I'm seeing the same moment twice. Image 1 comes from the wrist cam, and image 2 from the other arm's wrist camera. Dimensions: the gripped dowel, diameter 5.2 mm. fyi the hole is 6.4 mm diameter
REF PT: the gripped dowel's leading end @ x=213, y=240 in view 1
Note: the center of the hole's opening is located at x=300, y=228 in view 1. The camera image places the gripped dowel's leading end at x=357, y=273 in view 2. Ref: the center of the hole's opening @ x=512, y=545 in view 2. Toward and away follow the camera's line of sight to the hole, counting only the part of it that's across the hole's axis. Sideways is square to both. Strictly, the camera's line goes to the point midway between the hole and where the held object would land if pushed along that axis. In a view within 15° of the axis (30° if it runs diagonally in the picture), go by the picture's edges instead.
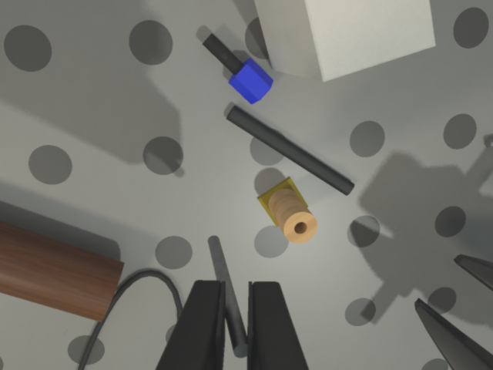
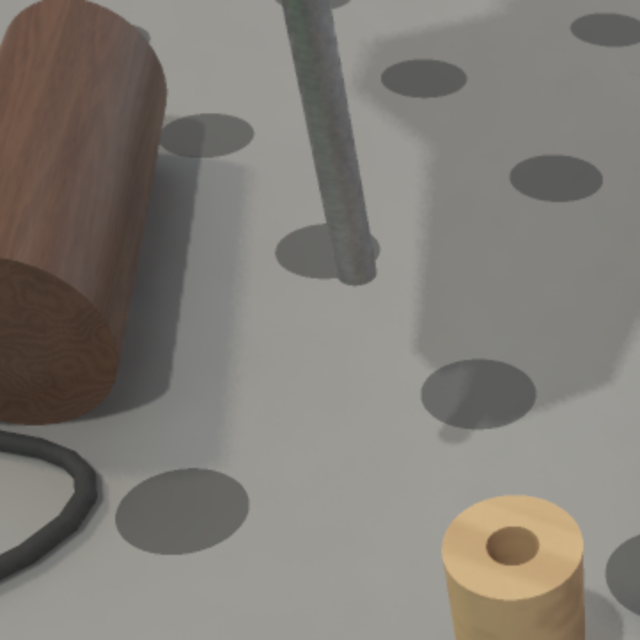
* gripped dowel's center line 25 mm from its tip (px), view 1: x=221, y=272
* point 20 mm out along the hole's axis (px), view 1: x=314, y=248
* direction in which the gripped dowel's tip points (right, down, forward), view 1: [-0.20, -0.36, 0.91]
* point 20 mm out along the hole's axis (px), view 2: x=501, y=419
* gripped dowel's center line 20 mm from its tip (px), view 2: x=329, y=128
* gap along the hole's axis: 10.8 mm
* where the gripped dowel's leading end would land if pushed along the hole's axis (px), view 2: x=369, y=340
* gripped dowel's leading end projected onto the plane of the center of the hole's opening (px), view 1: x=210, y=229
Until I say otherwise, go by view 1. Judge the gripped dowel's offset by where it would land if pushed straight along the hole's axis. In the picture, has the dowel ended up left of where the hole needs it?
Yes
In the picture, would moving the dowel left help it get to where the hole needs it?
No
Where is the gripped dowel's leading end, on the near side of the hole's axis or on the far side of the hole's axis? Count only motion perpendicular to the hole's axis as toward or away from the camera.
near side
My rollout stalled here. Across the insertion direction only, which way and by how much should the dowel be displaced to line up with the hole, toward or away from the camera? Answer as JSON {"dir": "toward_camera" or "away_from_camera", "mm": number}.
{"dir": "away_from_camera", "mm": 20.3}
